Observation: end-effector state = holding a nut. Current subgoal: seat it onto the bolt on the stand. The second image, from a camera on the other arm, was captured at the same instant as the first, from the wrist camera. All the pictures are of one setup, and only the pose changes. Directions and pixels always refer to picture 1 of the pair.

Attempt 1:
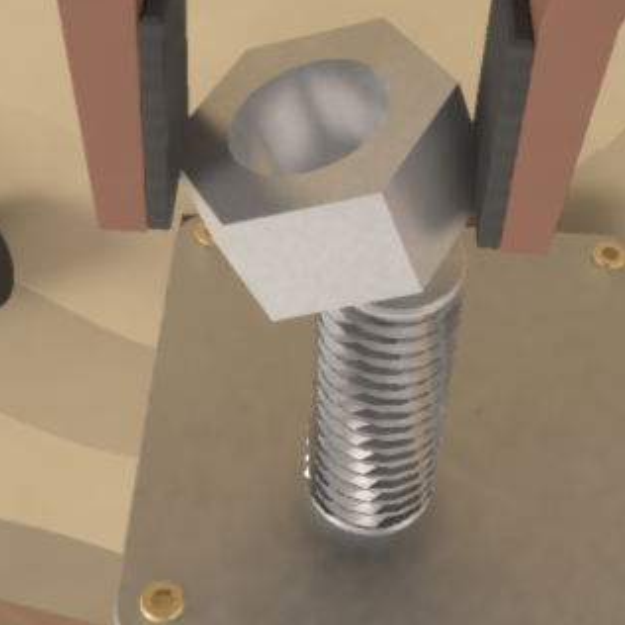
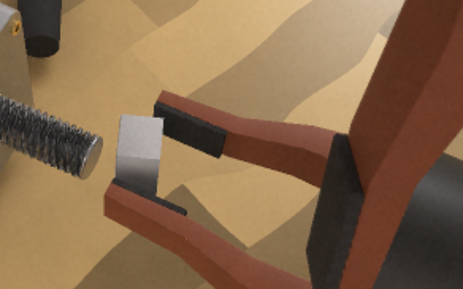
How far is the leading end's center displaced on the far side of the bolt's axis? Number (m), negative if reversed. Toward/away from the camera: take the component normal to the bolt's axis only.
-0.001
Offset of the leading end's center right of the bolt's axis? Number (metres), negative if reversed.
-0.005
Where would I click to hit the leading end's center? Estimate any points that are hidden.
(350, 213)
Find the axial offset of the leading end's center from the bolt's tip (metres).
0.006 m

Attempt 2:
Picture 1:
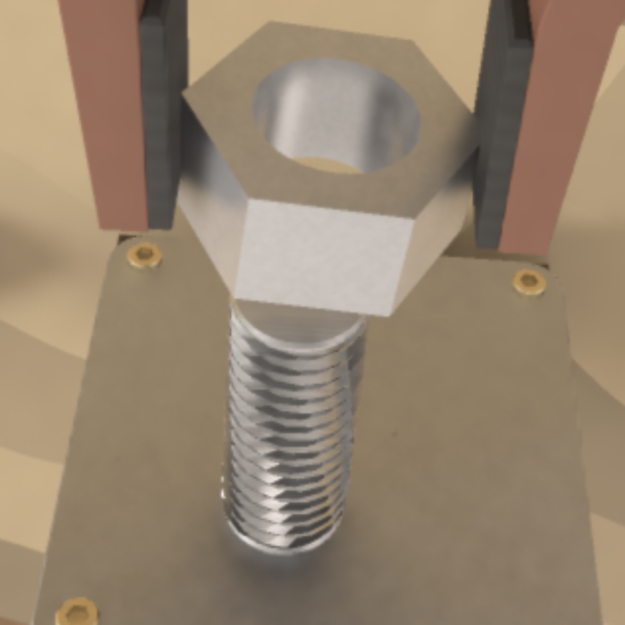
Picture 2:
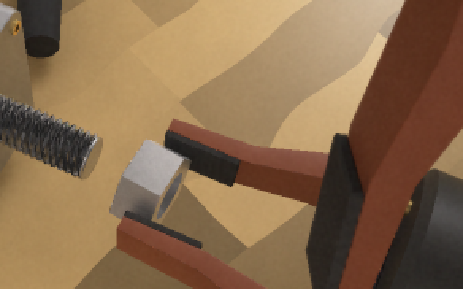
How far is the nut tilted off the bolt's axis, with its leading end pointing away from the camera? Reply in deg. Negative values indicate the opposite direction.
0
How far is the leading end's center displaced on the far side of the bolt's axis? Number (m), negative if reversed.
-0.002
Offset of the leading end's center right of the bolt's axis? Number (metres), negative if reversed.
0.001
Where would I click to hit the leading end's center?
(317, 212)
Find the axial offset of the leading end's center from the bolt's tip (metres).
0.014 m

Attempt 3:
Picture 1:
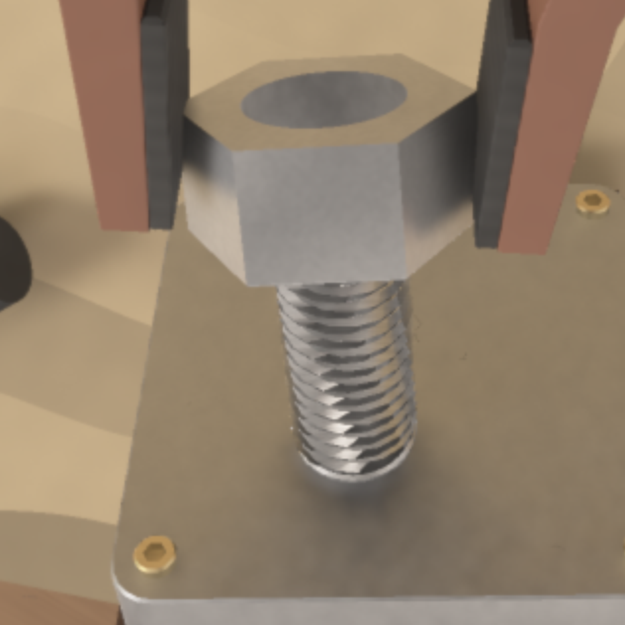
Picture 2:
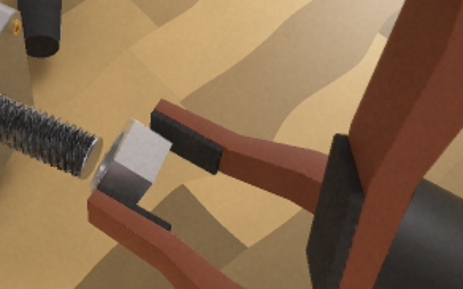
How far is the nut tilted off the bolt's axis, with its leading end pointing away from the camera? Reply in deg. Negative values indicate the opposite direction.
-20
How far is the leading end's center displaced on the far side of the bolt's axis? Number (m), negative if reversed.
-0.010
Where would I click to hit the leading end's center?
(334, 225)
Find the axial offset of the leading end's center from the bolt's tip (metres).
0.007 m

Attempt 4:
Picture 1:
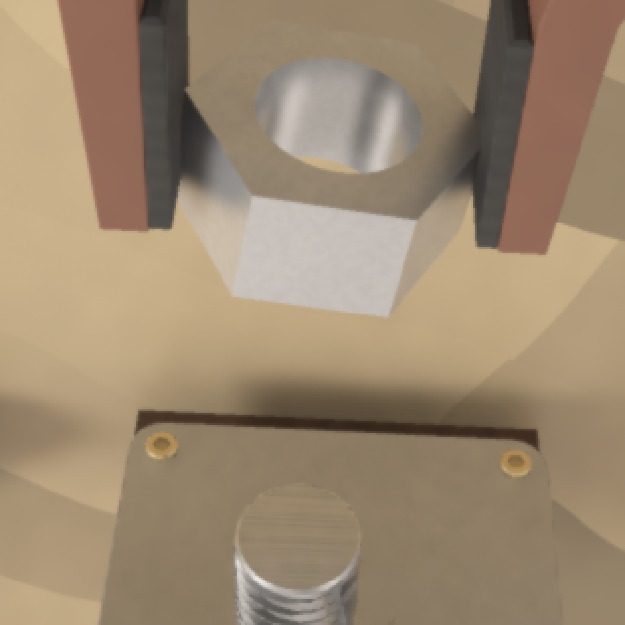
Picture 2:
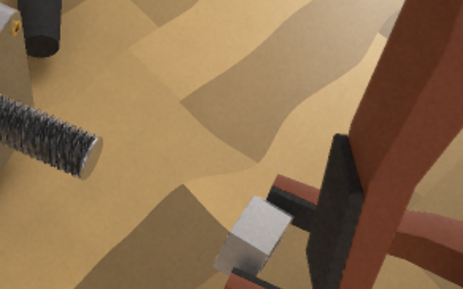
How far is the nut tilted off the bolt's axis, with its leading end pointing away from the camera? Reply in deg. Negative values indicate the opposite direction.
0
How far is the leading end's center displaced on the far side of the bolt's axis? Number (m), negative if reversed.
0.005
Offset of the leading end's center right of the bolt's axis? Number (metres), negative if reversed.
0.000
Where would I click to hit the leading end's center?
(316, 212)
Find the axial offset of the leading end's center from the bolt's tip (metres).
0.051 m

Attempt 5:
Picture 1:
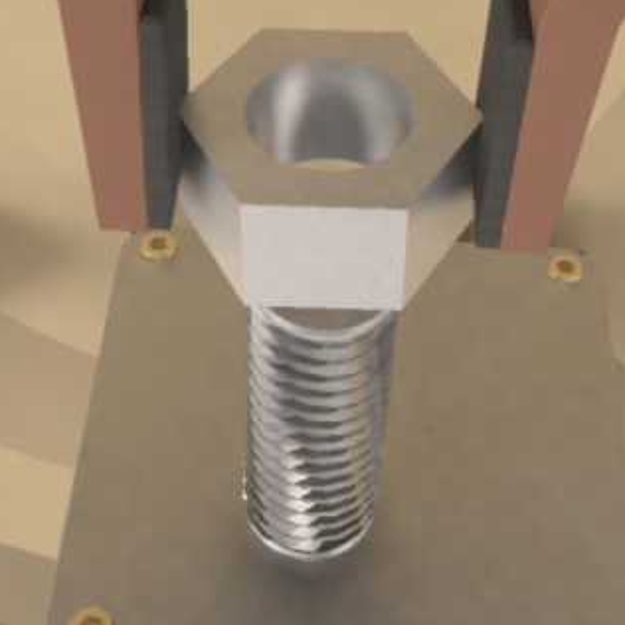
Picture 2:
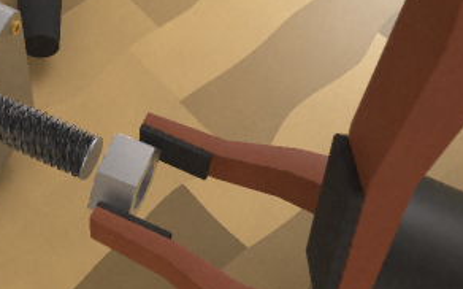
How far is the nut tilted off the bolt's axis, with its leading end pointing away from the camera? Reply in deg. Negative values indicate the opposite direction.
0
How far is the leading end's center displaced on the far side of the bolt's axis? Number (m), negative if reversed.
0.004
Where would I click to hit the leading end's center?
(328, 213)
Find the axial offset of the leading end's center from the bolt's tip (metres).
0.005 m
